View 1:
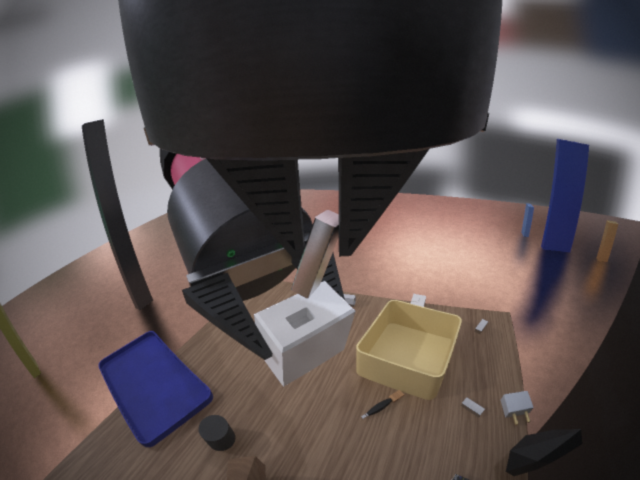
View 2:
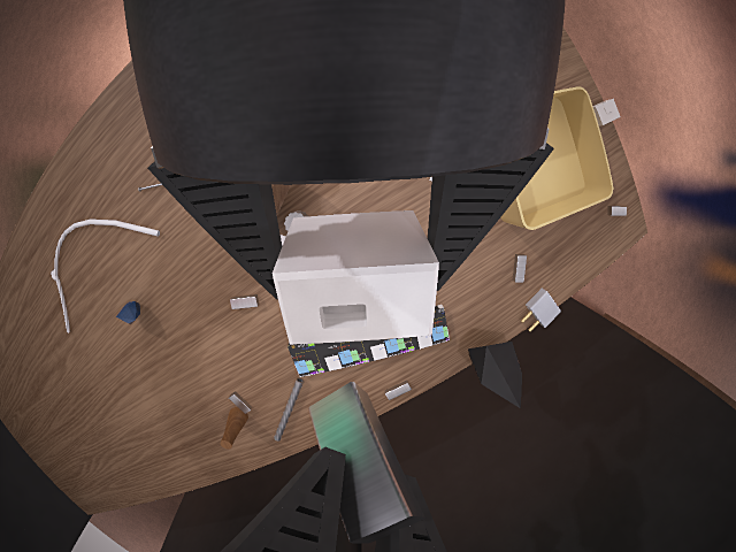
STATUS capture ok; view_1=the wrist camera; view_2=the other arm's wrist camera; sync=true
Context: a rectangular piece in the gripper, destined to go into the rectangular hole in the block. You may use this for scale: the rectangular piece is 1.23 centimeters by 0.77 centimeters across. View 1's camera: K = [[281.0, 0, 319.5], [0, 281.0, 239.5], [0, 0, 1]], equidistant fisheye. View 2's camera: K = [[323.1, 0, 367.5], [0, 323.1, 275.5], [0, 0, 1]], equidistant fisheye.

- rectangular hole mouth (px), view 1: (300, 317)
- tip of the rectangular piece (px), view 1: (305, 287)
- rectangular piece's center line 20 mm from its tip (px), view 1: (321, 244)
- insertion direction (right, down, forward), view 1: [-0.09, 0.80, 0.60]
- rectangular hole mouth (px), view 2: (343, 316)
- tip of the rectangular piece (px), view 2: (338, 401)
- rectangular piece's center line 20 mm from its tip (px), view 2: (367, 479)
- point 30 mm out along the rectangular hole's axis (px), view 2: (343, 408)
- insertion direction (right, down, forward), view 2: [-0.06, -0.53, 0.84]
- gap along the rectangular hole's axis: 25 mm
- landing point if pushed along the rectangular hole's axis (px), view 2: (339, 327)
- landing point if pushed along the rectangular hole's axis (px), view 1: (302, 324)
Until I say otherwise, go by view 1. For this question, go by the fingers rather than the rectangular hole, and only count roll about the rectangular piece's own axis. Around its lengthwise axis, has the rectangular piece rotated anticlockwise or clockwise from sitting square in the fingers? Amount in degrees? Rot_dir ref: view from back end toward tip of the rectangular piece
25 deg clockwise
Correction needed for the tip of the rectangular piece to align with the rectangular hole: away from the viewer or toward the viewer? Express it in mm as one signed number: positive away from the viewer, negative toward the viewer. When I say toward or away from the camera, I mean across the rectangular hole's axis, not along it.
+4
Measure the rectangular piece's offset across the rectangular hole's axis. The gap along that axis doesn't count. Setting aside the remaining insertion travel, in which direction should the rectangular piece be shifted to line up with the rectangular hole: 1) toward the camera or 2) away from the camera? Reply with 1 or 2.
2
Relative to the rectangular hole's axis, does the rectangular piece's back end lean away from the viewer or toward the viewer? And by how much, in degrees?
9 deg away
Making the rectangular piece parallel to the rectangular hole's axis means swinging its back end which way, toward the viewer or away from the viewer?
toward
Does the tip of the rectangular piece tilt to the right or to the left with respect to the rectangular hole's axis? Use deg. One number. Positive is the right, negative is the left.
-13
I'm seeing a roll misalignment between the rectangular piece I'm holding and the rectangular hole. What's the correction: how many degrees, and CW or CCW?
27° CW
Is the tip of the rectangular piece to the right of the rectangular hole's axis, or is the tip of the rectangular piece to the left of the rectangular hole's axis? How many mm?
1 mm right
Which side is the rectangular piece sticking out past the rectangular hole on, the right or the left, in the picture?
right
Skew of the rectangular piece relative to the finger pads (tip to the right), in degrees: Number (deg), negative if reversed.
-20
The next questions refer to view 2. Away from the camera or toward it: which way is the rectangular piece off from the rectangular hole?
away
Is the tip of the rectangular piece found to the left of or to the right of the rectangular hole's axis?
left
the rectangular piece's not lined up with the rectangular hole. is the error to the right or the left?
to the left
